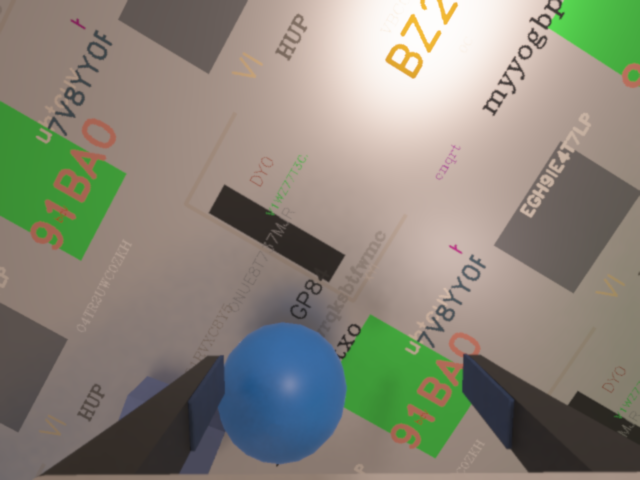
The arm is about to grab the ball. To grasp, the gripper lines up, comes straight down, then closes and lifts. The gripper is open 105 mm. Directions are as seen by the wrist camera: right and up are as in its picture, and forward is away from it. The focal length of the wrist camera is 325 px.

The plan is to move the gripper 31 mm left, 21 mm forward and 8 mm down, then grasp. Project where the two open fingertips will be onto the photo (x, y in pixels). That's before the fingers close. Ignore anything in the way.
(175, 371) and (382, 370)

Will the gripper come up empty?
No
